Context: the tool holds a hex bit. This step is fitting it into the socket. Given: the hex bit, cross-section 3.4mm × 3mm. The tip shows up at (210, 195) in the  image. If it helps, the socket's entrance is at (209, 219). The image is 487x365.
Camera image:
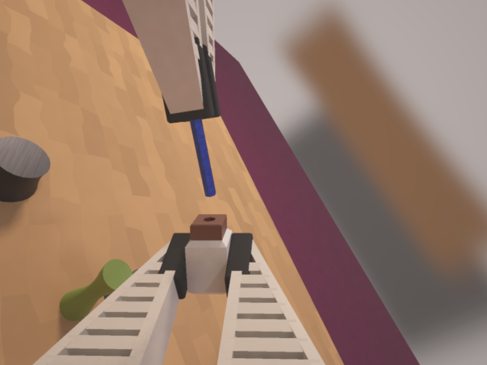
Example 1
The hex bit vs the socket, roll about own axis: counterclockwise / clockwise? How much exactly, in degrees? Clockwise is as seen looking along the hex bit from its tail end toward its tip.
Unclear from this view: somewhere between 2° clockwise and 37° counterclockwise. A closer look or another angle would help.
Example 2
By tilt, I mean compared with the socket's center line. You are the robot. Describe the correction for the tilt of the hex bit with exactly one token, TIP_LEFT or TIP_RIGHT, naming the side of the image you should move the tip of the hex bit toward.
TIP_LEFT
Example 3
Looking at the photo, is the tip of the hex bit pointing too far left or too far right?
It's pointing too far right.
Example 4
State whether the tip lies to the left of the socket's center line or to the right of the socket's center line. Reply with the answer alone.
right
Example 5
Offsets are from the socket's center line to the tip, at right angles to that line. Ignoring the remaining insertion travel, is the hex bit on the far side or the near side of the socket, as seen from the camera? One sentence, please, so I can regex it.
It is on the near side.
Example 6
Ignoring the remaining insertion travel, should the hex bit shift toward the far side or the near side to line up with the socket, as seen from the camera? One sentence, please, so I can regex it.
It should shift toward the far side.
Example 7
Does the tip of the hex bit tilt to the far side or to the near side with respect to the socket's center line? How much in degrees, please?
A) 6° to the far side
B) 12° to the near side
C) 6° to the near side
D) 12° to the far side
A
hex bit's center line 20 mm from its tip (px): (197, 127)
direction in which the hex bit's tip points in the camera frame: [0.14, 0.95, 0.29]
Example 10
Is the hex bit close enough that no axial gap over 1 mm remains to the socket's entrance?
no
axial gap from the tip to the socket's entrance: 11.0 mm
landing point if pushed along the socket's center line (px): (212, 230)
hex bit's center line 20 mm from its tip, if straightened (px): (207, 126)
